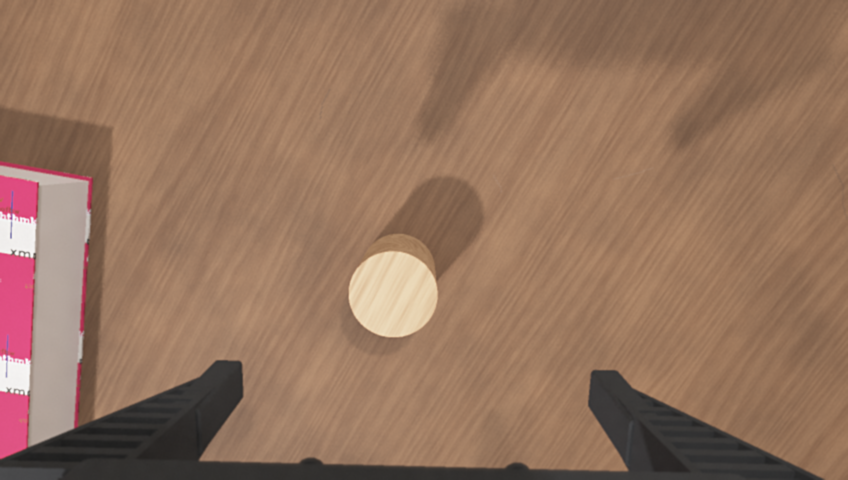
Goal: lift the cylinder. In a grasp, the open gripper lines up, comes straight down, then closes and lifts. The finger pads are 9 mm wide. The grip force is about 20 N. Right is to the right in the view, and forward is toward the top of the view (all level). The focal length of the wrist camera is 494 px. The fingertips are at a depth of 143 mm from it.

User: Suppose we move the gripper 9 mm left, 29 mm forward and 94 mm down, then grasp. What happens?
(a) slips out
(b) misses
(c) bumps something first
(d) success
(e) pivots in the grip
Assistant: a

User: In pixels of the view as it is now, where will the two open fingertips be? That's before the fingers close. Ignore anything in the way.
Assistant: [291, 229] and [505, 235]

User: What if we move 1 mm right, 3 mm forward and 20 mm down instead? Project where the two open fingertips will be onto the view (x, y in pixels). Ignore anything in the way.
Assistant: [267, 342] and [572, 350]

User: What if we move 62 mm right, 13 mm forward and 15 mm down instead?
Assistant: [454, 319] and [771, 328]

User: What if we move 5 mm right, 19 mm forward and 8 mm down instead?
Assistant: [267, 308] and [601, 317]

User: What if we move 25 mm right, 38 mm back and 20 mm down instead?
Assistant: [345, 456] and [636, 464]

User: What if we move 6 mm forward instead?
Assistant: [242, 360] and [590, 369]

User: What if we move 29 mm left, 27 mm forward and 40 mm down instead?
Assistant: [196, 257] and [475, 265]

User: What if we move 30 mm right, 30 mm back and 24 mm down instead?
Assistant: [358, 428] and [645, 435]
